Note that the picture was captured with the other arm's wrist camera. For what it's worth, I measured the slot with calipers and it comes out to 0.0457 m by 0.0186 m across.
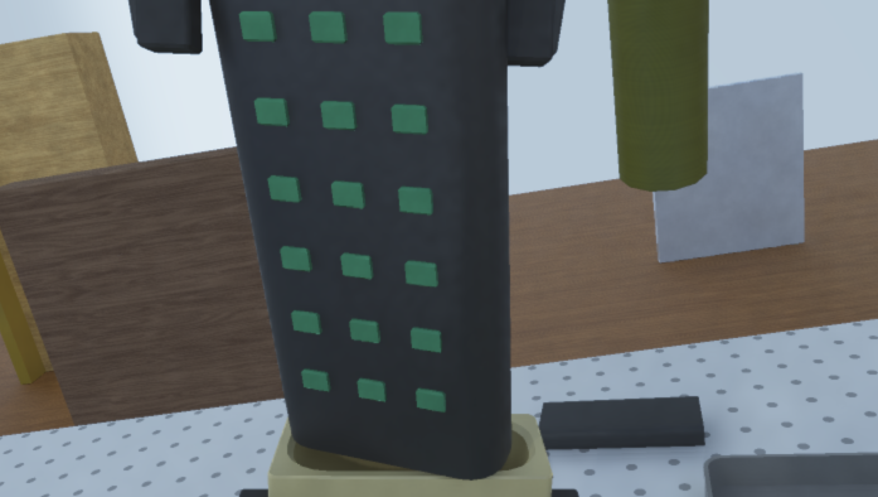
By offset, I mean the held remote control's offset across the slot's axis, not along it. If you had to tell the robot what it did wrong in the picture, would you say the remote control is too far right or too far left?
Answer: I'd say it's too far left.

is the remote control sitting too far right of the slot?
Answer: no

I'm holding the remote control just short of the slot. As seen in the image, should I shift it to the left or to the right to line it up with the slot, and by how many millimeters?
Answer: To the right, 3 mm

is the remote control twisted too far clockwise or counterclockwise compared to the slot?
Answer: clockwise

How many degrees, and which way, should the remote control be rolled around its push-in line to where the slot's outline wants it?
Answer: 22° counterclockwise.

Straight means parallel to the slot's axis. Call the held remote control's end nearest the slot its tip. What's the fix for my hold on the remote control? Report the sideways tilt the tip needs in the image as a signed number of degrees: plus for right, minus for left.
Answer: -5°

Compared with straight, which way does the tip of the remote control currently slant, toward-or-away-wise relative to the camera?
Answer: Away from the camera

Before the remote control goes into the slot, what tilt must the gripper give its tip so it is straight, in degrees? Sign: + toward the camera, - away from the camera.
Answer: +10°

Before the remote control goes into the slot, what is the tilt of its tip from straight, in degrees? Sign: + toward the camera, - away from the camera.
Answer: -10°

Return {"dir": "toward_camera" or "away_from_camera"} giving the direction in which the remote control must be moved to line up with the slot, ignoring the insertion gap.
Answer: {"dir": "away_from_camera"}
